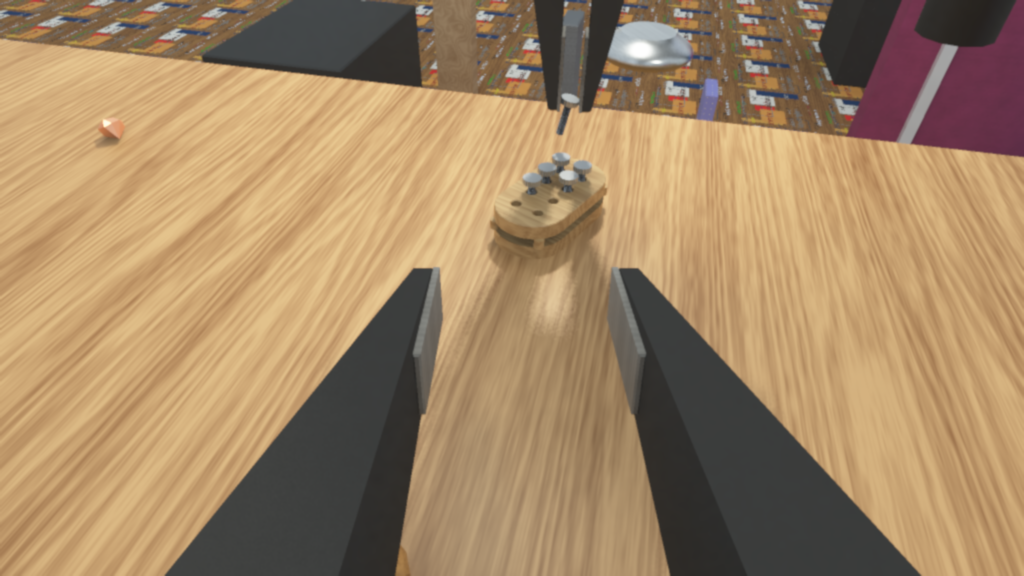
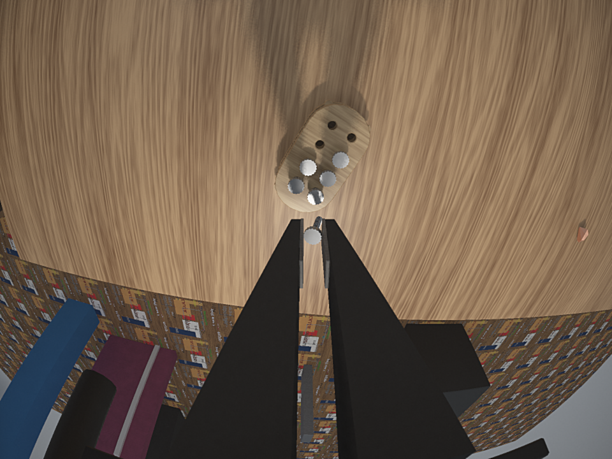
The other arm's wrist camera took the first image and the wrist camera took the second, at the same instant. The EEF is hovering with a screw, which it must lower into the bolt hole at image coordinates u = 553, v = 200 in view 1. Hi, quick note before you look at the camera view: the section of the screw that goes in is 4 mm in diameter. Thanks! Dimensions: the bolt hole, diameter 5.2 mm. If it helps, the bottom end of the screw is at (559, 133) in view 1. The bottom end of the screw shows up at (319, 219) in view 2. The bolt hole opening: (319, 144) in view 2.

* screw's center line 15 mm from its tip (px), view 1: (567, 107)
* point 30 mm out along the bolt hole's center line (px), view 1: (557, 145)
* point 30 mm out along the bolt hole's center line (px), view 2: (322, 159)
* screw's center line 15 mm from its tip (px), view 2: (314, 231)
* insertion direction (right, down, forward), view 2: [0.00, -0.50, 0.87]
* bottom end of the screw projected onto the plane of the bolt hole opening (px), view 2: (318, 207)
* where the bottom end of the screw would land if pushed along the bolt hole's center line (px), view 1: (557, 160)

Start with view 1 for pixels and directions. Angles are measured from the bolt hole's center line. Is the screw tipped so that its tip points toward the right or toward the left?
Its tip points toward the left.

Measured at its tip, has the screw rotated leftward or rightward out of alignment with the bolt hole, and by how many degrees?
Leftward, 12°

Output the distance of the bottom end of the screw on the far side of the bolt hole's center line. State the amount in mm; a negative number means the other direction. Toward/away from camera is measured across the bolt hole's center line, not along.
39.4

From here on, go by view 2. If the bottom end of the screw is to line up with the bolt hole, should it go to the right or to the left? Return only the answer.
right

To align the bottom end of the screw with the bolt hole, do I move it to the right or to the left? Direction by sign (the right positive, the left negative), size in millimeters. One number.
5.5
